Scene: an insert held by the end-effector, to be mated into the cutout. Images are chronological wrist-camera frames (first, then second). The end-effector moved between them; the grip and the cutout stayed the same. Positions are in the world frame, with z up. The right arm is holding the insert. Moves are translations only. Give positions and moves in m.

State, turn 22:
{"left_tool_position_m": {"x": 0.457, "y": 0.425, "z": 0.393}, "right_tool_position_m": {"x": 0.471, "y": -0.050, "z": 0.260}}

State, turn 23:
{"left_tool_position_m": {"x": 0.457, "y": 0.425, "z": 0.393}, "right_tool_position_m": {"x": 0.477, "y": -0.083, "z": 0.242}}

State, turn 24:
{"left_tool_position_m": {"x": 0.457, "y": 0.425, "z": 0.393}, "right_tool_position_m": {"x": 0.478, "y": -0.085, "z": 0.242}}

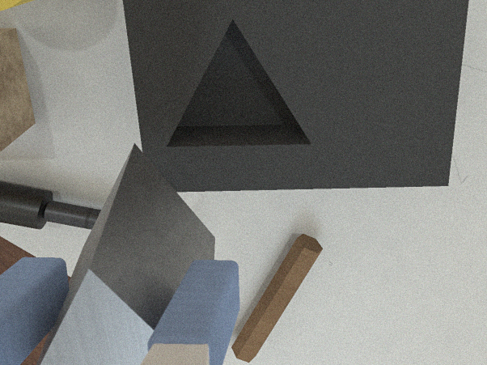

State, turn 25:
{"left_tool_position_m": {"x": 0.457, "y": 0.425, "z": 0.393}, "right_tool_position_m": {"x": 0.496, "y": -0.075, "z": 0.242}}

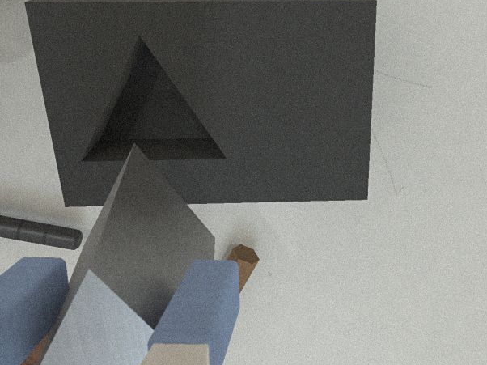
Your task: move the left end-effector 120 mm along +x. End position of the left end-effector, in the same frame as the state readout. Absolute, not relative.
{"x": 0.577, "y": 0.425, "z": 0.393}
